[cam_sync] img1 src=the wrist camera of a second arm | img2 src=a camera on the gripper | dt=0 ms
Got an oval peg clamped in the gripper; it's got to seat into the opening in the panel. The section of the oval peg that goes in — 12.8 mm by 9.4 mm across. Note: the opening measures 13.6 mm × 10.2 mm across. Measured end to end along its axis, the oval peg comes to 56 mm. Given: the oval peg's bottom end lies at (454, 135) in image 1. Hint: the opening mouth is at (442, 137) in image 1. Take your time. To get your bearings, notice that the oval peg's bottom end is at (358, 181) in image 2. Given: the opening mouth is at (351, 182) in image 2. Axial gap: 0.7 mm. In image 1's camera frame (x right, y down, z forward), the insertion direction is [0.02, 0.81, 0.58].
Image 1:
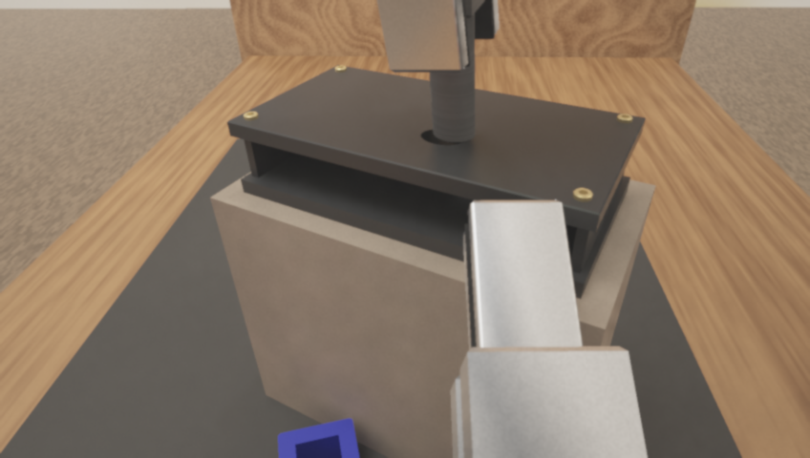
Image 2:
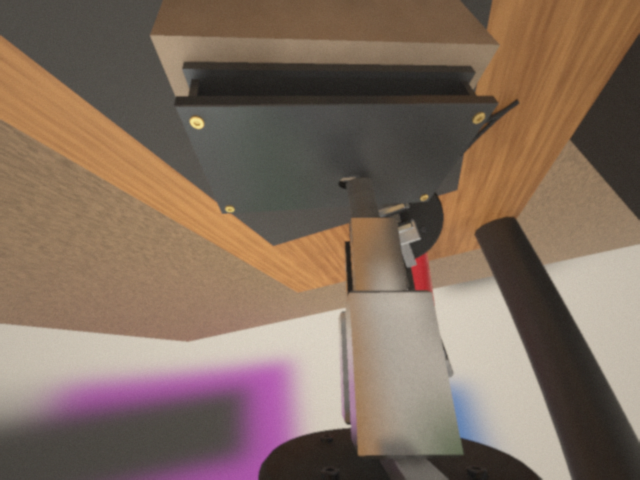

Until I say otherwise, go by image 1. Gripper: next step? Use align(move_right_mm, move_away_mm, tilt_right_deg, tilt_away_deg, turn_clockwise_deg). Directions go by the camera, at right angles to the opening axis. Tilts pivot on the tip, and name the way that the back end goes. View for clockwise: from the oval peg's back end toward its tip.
align(-3.4, 0.2, 3, 8, 5)
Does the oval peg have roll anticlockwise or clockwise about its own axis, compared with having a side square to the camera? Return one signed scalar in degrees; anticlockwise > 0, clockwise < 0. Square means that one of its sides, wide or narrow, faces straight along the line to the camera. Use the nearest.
-21.4
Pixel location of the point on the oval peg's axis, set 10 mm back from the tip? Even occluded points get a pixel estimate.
(453, 105)
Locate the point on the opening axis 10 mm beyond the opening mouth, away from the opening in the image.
(442, 105)
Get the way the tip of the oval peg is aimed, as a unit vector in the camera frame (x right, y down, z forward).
[0.08, 0.73, 0.68]
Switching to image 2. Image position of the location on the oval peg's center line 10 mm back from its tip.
(362, 199)
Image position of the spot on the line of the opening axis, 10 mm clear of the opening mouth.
(355, 198)
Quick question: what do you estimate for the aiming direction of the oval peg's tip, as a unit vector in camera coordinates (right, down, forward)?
[-0.12, -0.93, 0.34]
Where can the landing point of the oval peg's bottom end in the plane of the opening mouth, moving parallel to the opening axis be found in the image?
(358, 180)
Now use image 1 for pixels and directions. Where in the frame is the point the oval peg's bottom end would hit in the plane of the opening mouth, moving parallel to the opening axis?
(454, 137)
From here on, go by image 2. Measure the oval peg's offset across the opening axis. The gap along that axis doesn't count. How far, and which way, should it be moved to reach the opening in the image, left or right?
3 mm left
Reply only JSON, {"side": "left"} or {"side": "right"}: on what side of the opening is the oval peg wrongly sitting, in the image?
{"side": "right"}
